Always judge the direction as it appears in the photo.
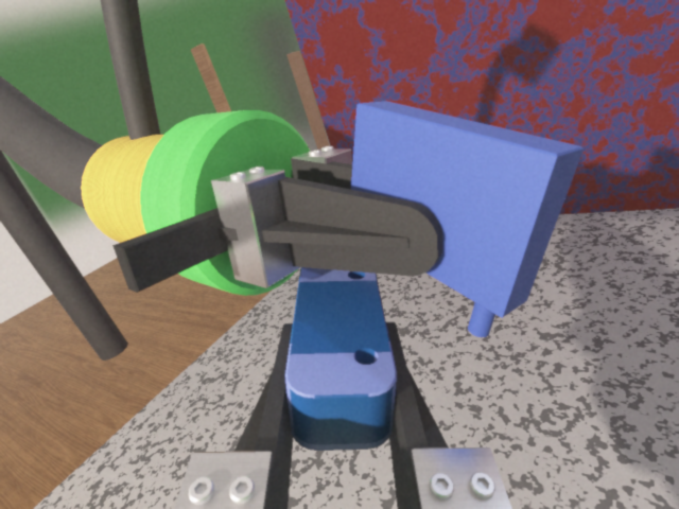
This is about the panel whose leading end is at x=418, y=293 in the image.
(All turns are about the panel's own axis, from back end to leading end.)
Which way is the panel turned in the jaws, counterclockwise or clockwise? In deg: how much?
clockwise, 16°
